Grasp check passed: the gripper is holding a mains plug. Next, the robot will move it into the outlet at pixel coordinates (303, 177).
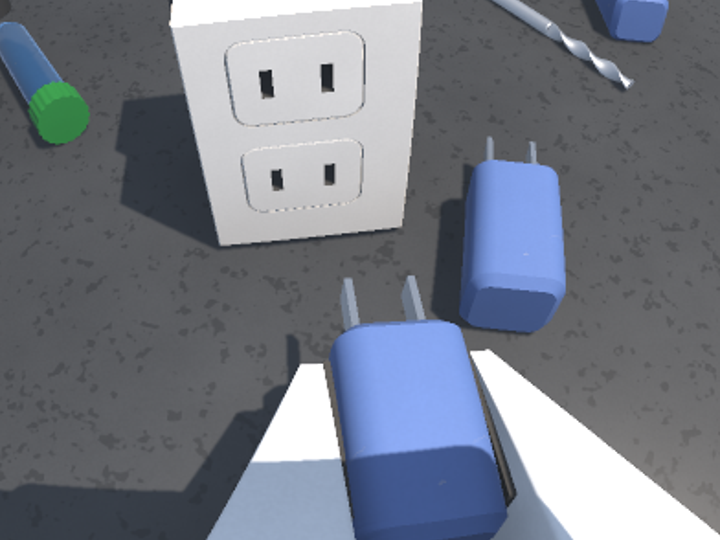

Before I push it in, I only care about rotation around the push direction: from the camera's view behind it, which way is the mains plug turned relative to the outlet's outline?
Clockwise
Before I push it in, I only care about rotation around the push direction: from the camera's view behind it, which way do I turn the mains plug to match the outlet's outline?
Counterclockwise
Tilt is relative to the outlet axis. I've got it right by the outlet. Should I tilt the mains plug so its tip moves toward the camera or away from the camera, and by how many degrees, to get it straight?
Tip toward the camera, 5.3°
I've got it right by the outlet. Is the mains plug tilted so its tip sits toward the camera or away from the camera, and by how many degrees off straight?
Tip away from the camera, 5.3°
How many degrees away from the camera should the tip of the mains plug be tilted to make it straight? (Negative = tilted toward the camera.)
-5.3°
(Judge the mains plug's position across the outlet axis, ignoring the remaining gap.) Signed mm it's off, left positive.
-12 mm
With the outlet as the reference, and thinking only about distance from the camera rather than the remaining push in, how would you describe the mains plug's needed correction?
Further from the camera
